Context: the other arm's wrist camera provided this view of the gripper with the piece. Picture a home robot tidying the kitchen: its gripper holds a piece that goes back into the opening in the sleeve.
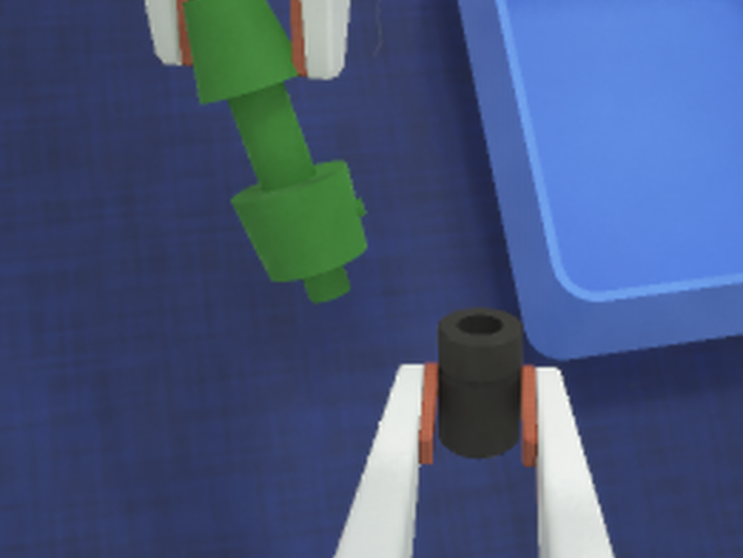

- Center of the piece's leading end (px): (330,294)
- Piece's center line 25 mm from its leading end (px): (281,159)
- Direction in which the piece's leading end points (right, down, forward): [0.27, 0.89, 0.37]
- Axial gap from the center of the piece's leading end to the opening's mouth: 2 mm
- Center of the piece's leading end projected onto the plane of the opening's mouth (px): (331,307)
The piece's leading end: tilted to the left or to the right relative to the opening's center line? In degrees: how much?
Right, 17°
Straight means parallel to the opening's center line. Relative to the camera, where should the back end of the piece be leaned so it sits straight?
Toward the camera
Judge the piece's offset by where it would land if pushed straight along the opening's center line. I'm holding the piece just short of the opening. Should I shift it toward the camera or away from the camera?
I should shift it toward the camera.
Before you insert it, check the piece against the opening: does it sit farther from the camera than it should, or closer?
Farther
